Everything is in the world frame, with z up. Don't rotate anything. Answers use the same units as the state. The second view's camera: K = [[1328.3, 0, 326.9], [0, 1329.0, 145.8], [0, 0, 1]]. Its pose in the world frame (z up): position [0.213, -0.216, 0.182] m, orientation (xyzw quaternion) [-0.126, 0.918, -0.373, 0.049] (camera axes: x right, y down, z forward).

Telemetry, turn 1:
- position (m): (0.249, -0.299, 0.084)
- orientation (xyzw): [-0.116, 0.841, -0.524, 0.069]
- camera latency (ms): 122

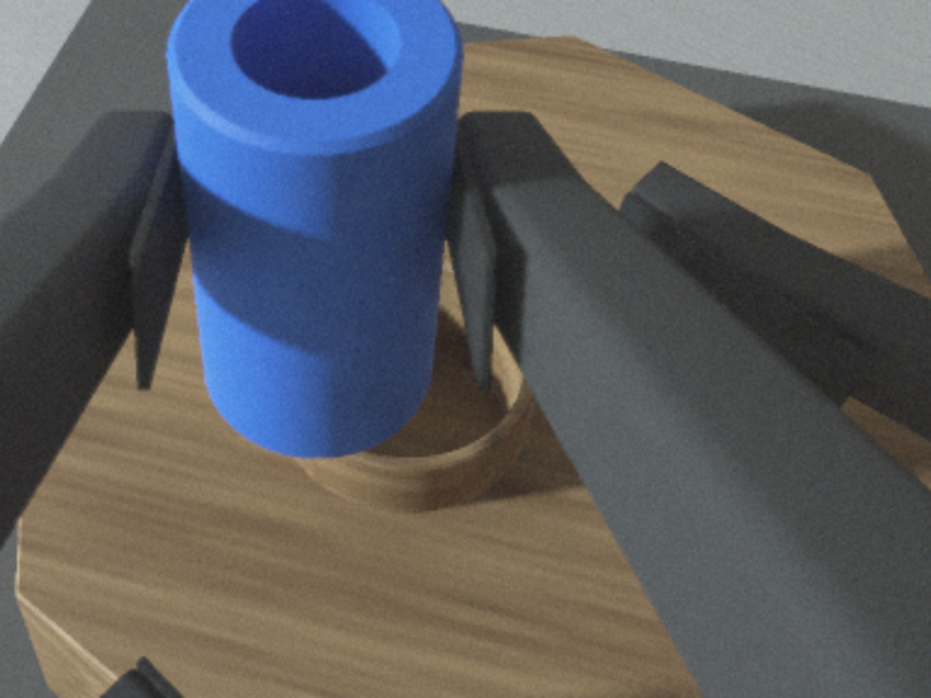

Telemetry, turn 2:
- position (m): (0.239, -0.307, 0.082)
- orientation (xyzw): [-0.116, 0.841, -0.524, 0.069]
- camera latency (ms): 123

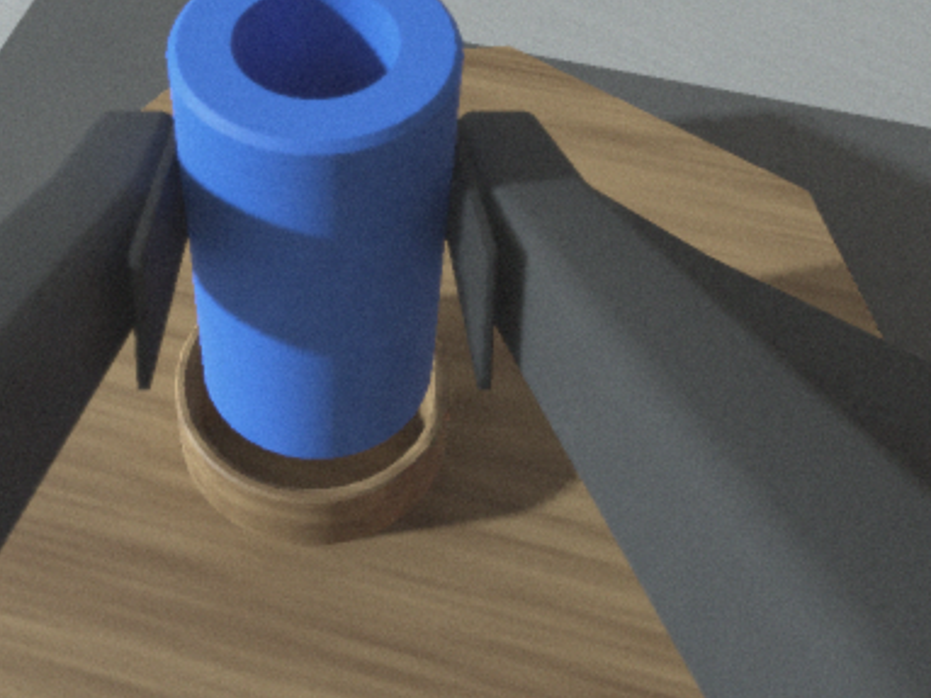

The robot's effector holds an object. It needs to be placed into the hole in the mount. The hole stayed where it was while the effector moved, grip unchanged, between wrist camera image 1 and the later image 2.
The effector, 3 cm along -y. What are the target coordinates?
(0.239, -0.337, 0.082)
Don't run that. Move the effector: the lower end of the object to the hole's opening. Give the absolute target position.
(0.241, -0.313, 0.070)
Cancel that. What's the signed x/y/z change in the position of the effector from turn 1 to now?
(-0.010, -0.008, -0.002)
